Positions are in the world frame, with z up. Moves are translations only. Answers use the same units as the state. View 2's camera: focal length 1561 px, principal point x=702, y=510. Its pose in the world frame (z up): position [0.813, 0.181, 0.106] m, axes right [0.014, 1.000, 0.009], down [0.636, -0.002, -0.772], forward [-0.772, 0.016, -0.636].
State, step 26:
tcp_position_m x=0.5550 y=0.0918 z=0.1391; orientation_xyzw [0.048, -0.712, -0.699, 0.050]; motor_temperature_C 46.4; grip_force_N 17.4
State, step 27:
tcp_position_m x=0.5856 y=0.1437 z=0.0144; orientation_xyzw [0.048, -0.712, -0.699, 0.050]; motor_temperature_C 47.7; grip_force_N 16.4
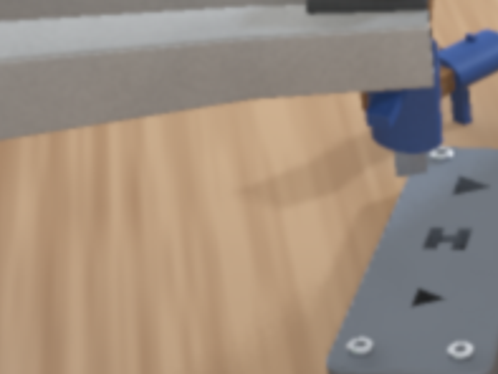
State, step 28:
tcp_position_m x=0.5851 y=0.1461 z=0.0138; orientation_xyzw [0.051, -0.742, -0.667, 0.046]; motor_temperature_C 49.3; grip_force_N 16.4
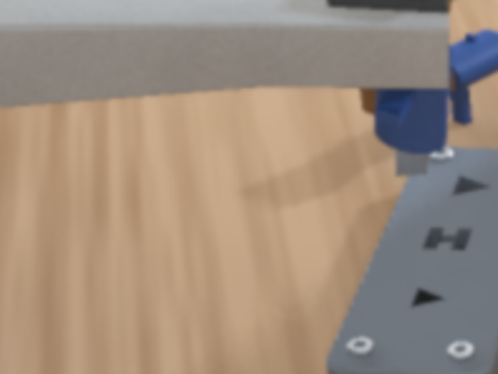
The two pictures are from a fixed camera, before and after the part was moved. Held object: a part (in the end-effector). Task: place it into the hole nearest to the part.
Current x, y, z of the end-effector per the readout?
x=0.5851 y=0.1461 z=0.0138
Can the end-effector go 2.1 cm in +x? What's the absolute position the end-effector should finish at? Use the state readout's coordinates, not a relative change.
x=0.6061 y=0.1461 z=0.0138
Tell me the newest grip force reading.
16.4 N
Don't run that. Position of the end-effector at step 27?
x=0.5856 y=0.1437 z=0.0144
